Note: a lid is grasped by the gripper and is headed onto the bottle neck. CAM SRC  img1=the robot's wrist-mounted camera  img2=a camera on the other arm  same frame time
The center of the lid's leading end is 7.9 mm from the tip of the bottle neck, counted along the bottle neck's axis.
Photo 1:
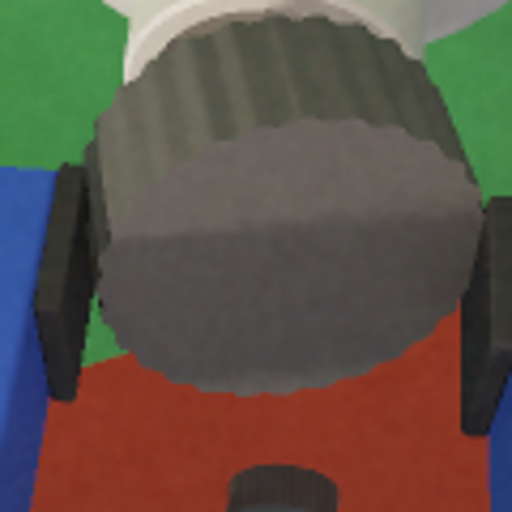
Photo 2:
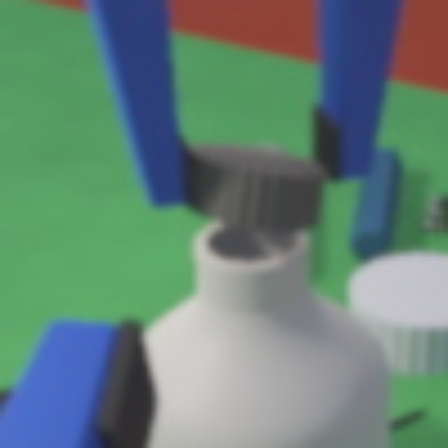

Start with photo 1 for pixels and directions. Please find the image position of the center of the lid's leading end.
(266, 165)

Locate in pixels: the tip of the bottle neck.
(272, 97)

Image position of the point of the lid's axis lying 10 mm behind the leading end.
(287, 243)

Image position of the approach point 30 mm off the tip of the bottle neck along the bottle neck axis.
(246, 374)

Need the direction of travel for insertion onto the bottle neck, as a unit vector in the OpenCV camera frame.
[0.09, -0.82, 0.56]

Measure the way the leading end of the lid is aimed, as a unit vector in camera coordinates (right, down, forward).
[-0.15, -0.71, 0.68]

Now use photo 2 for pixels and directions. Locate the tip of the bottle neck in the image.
(251, 240)

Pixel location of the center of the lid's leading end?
(250, 212)

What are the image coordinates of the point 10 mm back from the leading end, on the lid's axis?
(256, 172)

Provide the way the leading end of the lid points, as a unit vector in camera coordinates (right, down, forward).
[-0.17, 0.91, 0.37]

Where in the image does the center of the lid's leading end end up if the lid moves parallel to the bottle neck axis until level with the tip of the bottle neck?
(252, 241)

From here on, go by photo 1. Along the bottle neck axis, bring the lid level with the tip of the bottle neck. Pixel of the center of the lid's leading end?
(272, 100)

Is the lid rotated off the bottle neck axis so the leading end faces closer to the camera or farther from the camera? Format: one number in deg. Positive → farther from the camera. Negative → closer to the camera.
10

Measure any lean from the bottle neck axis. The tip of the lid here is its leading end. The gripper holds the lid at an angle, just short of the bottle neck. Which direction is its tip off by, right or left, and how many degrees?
Left, 14 degrees

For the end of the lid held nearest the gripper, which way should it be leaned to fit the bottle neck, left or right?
left

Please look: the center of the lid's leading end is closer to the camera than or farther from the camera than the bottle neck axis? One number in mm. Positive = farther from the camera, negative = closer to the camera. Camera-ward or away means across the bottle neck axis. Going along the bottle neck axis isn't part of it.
0.4

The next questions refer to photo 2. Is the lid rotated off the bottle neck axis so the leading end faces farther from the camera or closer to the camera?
Closer

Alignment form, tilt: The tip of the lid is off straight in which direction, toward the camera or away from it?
The tip is off straight by 13° toward the camera.
